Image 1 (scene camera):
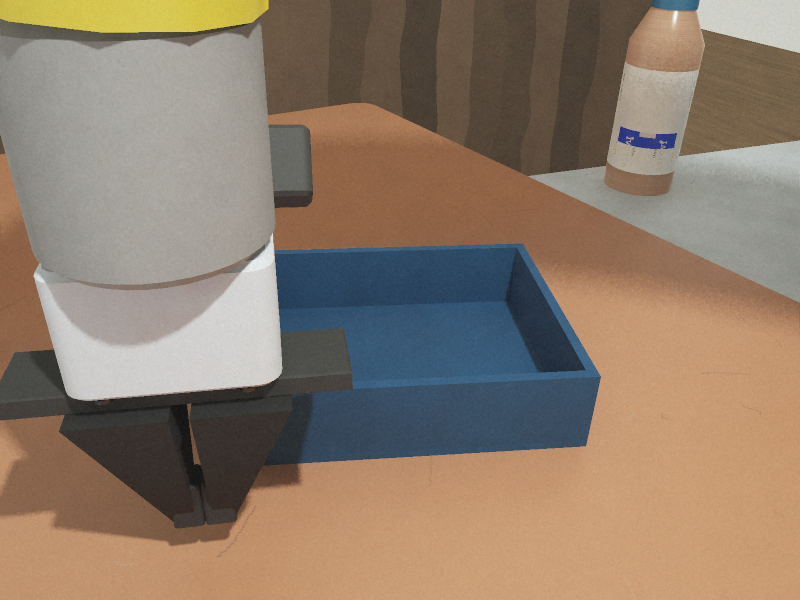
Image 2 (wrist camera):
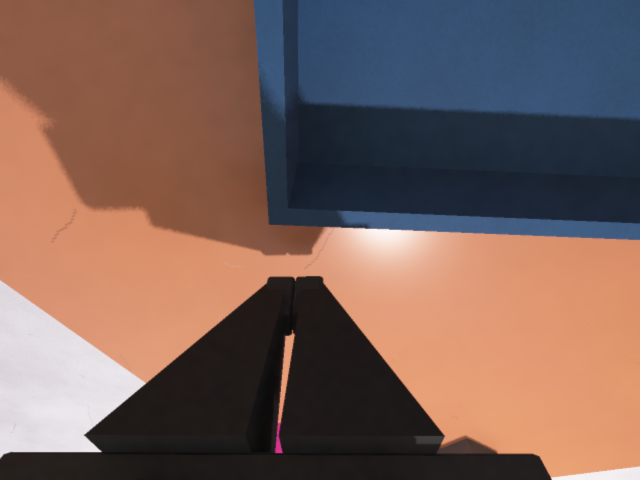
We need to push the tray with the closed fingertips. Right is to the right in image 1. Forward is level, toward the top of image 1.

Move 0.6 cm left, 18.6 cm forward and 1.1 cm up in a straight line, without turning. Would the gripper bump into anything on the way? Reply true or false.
true
